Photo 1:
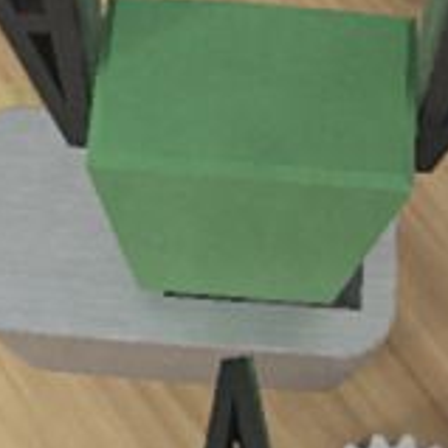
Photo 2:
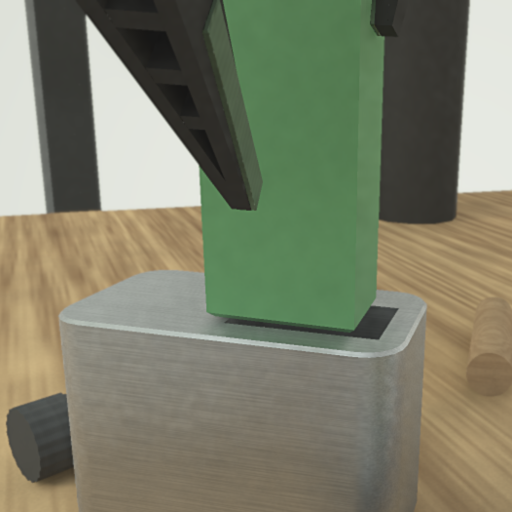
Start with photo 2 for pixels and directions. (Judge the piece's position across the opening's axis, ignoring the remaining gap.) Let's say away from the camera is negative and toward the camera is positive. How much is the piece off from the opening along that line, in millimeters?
-2 mm
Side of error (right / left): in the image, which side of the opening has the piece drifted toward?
Left
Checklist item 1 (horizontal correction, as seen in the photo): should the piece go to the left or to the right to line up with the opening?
Right
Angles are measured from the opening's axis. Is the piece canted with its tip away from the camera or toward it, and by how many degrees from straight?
Tip away from the camera, 3°
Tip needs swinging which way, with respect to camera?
Toward the camera.
